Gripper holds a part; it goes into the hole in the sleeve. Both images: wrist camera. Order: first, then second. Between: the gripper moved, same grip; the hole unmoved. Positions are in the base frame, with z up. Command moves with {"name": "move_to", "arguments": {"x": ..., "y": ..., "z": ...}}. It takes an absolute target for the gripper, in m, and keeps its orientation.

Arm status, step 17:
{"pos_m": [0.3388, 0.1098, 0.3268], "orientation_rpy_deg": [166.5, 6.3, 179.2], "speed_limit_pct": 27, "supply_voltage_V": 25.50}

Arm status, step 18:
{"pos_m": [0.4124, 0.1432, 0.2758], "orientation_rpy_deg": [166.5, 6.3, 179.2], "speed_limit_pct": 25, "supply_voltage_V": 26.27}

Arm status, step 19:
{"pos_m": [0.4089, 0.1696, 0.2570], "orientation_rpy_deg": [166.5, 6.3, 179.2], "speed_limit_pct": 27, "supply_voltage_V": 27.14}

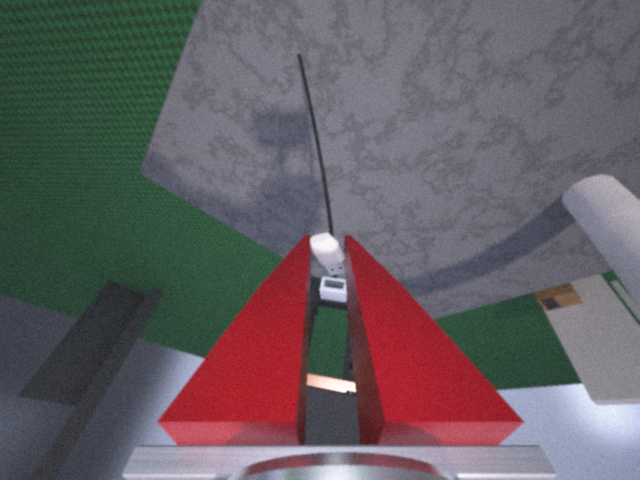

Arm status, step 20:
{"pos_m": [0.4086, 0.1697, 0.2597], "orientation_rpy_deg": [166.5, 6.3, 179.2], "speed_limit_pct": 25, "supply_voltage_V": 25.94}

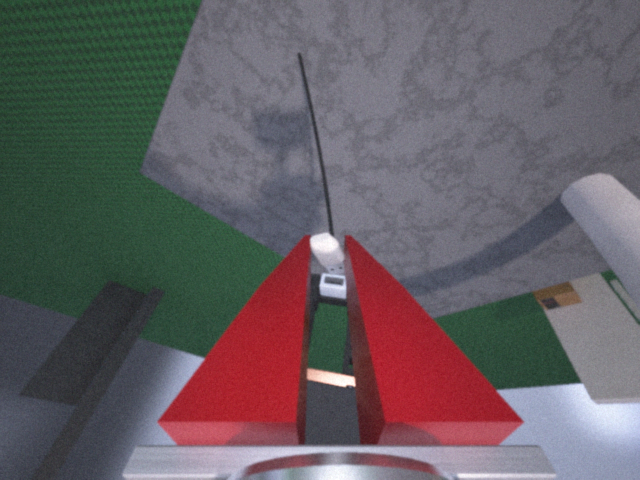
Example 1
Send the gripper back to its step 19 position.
{"name": "move_to", "arguments": {"x": 0.4089, "y": 0.1696, "z": 0.2570}}
